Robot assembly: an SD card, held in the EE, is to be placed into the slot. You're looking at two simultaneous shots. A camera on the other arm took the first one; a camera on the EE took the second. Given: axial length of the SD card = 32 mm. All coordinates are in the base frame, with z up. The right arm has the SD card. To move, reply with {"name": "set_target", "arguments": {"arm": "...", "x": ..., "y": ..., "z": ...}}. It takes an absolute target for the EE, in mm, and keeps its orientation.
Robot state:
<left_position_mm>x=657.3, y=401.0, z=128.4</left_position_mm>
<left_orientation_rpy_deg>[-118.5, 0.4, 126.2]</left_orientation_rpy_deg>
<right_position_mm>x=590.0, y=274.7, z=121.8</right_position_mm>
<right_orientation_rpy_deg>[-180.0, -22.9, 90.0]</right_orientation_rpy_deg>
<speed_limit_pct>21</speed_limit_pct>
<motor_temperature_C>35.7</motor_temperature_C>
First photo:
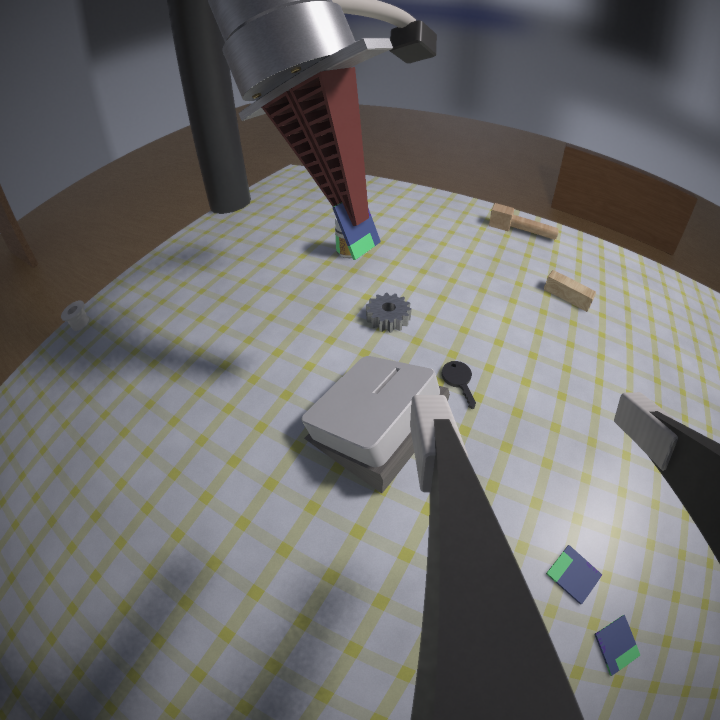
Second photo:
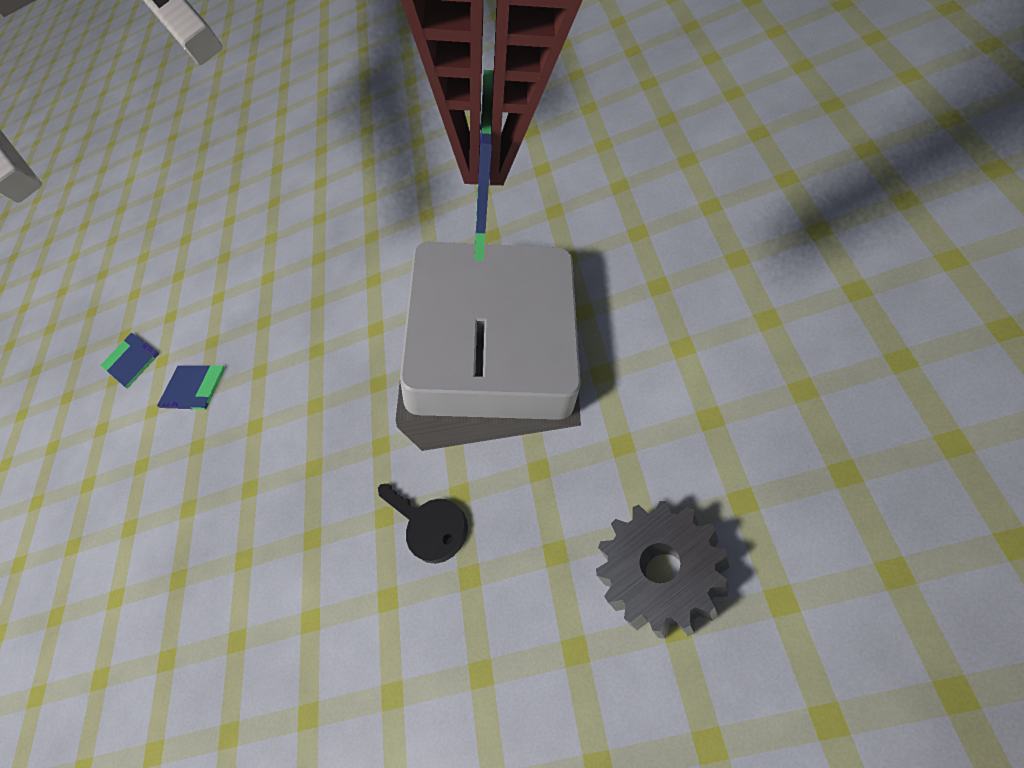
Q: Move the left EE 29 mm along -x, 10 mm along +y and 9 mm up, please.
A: {"name": "set_target", "arguments": {"arm": "left", "x": 628.3, "y": 411.0, "z": 137.4}}
